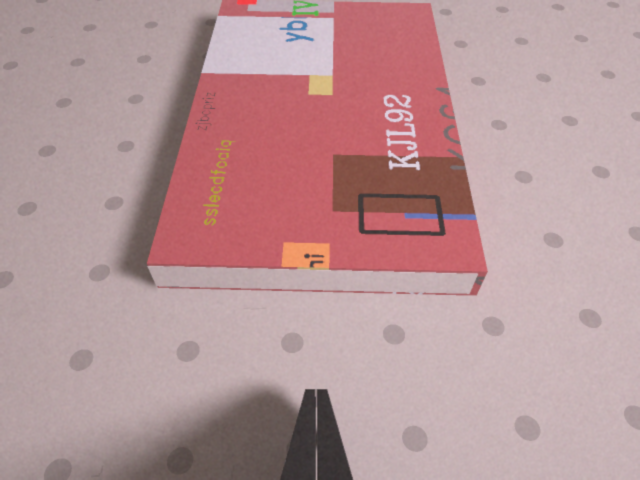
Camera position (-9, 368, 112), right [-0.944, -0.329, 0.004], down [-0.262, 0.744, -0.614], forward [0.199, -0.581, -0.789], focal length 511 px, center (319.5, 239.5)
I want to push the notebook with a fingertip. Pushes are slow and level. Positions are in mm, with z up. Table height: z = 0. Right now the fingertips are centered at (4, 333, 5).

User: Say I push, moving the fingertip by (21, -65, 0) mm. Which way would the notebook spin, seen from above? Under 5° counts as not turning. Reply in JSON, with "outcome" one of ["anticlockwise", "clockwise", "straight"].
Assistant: {"outcome": "straight"}

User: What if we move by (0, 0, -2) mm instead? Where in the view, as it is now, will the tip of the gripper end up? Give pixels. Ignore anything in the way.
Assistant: (316, 414)
